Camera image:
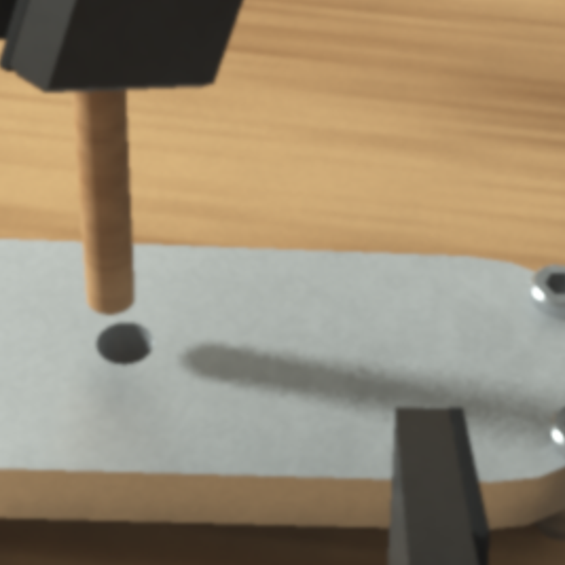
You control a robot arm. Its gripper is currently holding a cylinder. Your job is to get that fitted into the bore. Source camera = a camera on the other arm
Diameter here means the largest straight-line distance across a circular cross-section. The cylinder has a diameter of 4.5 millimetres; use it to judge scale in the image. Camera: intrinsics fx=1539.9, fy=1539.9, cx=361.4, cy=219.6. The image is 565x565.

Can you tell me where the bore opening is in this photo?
(125, 343)
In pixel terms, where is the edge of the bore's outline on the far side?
(124, 322)
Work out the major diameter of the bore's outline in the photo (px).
58 px
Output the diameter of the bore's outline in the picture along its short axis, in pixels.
42 px
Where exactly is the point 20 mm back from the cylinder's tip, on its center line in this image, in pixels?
(102, 140)
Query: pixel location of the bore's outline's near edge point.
(126, 364)
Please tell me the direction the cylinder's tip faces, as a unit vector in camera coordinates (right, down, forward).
[-0.07, 0.73, 0.68]
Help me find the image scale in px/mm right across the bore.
10.3
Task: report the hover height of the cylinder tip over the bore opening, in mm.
6.0 mm
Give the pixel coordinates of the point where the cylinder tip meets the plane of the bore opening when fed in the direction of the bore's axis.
(113, 343)
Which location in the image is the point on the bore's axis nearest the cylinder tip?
(123, 300)
